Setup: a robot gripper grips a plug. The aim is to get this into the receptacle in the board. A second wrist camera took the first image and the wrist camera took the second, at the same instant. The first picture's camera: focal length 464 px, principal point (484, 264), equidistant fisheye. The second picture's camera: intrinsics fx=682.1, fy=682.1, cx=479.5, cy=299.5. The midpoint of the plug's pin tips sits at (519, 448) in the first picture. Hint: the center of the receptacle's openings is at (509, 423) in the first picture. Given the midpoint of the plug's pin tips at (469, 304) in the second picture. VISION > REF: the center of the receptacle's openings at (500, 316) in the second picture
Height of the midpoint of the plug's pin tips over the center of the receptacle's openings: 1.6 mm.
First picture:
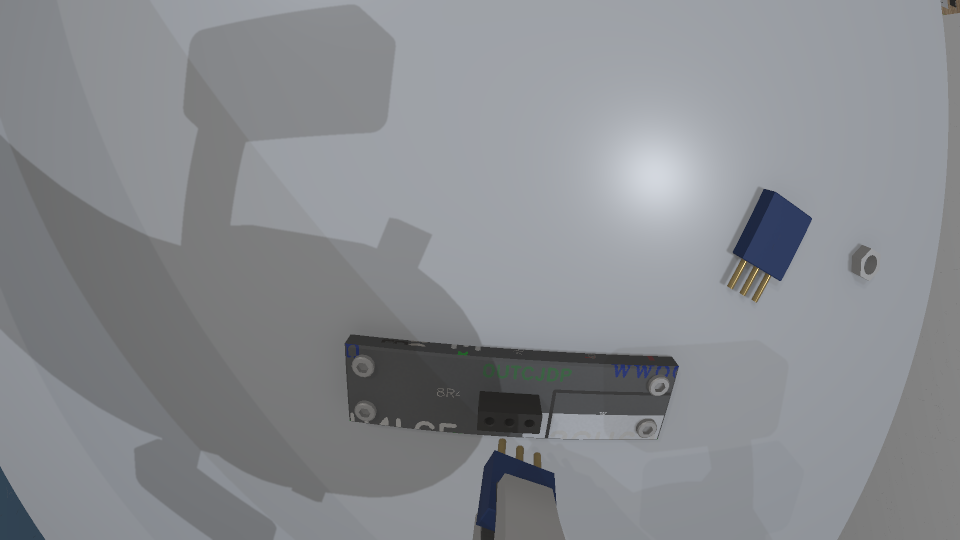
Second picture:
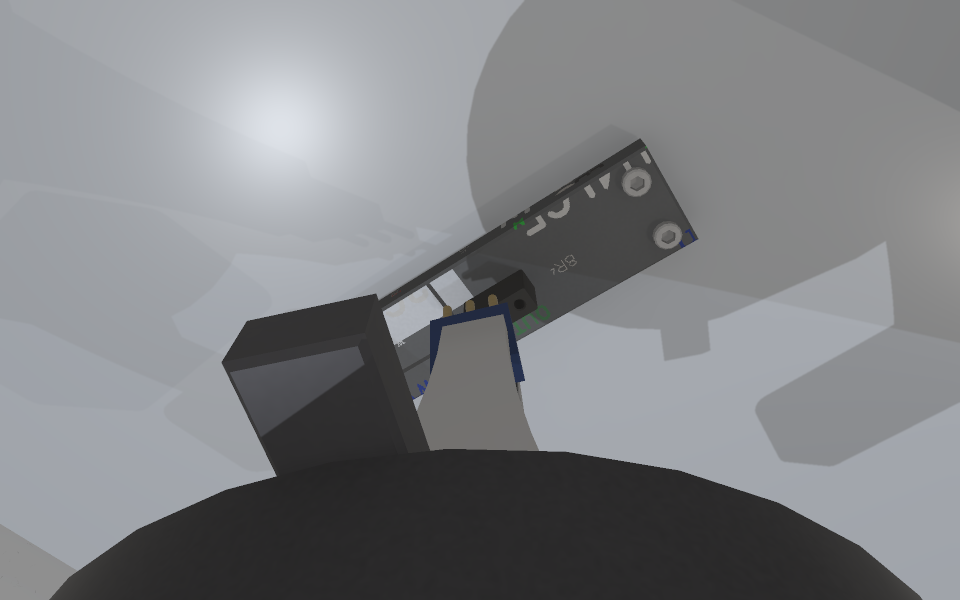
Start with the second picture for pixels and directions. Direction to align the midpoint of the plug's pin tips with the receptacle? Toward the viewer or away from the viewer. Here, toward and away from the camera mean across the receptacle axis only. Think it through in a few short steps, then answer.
The second picture: tip at (469, 304), receptacle at (500, 316)
The first picture: tip at (519, 448), receptacle at (509, 423)
Let g be the gap along the axis, d the offset away from the second picture's camera, and s the offset to the right in the second picture
s ≈ -6.7 mm
In the second picture it looks -2.9 mm out along the axis: 0.49 g + 0.87 d + 0.04 s = -2.9
In the first picture it looks 6.9 mm out along the axis: 0.59 g - 0.61 d - 0.53 s = 6.9
Solving: g = 1.6 mm, d = -3.9 mm
Answer: Away
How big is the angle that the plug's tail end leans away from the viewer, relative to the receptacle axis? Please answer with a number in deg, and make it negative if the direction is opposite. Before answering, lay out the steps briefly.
If it were straight, the plug would be seen about 28° from end-on
It's seen about 27° from end-on
Its tail end leans 28 - 27 = 1° toward the viewer, so its tip points away from the viewer
Answer: -1
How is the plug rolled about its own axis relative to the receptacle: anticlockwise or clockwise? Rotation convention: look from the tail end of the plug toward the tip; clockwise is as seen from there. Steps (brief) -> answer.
Across its tip, its midline runs from (443, 310) to (496, 297)
Matched to the receptacle, that would run from (447, 318) to (492, 289)
So it's rolled about 21° clockwise
Answer: Clockwise
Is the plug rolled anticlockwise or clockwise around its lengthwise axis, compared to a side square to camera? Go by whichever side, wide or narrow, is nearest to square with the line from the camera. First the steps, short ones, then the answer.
Across its tip, its midline runs from (443, 310) to (496, 297)
Square to the camera, that would run from (442, 307) to (497, 300)
So it's rolled about 8° anticlockwise
Answer: Anticlockwise
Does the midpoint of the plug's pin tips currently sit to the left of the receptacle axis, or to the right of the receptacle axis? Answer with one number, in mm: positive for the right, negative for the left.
-6.7
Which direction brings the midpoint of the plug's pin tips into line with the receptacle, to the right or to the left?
Right
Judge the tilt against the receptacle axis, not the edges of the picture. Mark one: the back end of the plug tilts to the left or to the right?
right
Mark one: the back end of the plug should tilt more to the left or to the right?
left
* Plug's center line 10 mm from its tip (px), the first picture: (519, 472)
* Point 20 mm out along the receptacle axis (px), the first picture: (511, 474)
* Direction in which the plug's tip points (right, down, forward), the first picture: [0.08, -0.25, 0.96]
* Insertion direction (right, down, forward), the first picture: [0.02, -0.28, 0.96]
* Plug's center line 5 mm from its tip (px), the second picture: (471, 314)
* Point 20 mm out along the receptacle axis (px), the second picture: (502, 365)
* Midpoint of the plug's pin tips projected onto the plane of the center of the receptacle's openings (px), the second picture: (469, 300)
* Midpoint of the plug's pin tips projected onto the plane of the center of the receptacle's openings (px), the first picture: (519, 444)
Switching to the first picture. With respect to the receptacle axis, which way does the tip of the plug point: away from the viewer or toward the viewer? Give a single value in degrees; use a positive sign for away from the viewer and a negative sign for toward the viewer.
2
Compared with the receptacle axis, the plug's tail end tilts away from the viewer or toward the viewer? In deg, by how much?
2° toward
